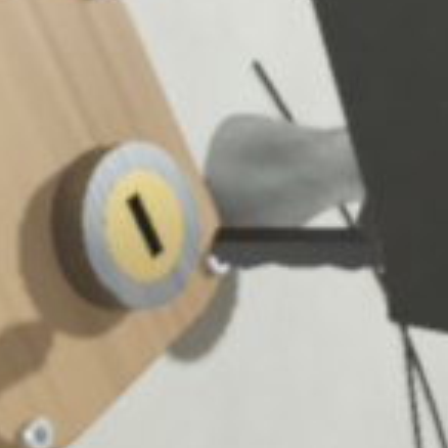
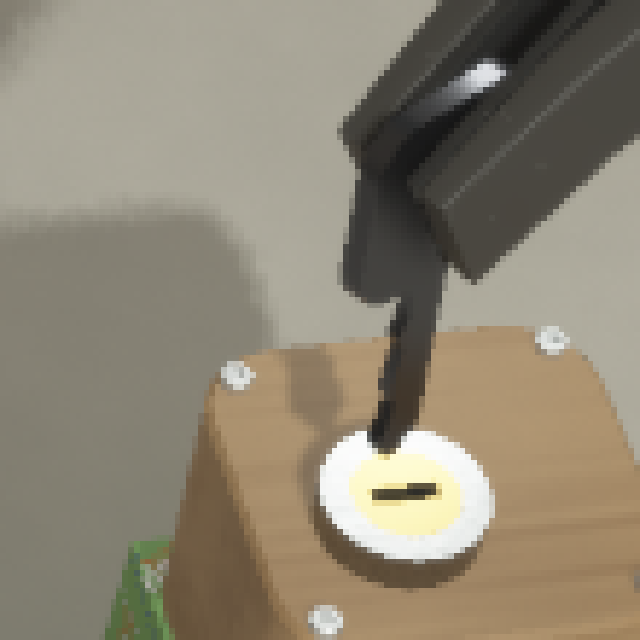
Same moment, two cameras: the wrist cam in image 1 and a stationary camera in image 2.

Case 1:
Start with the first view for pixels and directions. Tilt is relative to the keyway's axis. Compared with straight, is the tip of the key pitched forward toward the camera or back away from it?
The tip is pitched back away from the camera.
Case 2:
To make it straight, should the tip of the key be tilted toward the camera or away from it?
The tip should be tilted 5° toward the camera.
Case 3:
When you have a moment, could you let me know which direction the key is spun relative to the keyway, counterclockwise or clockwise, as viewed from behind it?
Counterclockwise
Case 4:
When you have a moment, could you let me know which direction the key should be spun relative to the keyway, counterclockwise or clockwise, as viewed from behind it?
Clockwise
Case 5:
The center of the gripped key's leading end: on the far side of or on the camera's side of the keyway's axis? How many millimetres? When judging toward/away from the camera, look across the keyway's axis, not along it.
far side, 2.7 mm
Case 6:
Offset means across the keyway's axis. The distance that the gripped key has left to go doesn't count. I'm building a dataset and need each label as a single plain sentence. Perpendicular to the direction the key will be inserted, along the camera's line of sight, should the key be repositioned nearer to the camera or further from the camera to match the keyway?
It should be repositioned nearer to the camera.
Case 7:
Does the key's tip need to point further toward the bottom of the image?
Yes
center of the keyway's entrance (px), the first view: (145, 225)
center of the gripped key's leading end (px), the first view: (217, 250)
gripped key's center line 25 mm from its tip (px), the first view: (368, 252)
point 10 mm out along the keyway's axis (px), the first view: (203, 220)
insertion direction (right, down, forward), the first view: [-0.84, 0.06, 0.53]
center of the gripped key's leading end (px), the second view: (385, 450)
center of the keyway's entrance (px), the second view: (406, 493)
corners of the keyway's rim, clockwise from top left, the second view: (368, 489), (436, 481), (443, 497), (375, 505)
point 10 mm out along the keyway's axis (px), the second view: (421, 441)
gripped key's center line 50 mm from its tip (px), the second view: (443, 139)
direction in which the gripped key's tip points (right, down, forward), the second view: [-0.04, 0.68, 0.73]
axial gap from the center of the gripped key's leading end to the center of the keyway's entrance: 9.6 mm
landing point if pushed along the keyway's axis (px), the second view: (371, 500)
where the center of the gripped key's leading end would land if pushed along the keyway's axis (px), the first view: (161, 254)
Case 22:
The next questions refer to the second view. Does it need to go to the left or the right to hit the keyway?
right
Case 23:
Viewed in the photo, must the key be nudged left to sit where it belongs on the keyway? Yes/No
No
